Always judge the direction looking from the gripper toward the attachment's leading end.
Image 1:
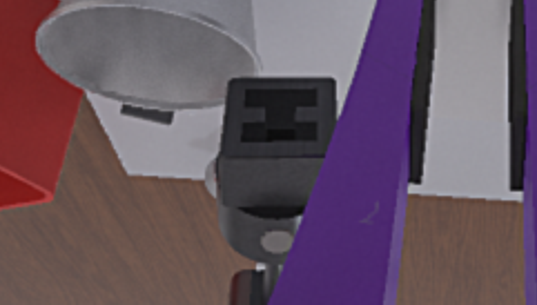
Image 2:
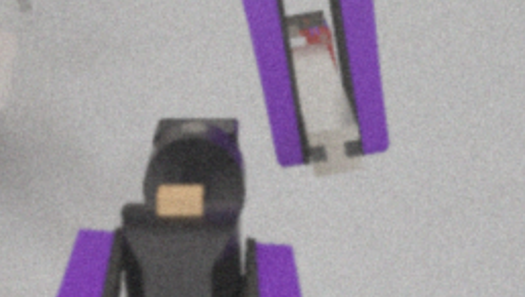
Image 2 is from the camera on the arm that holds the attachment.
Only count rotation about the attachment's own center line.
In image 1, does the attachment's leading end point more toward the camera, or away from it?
toward
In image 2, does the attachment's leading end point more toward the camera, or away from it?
away
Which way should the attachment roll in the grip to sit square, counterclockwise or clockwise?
clockwise
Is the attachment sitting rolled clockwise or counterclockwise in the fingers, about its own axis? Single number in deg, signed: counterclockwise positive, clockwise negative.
5
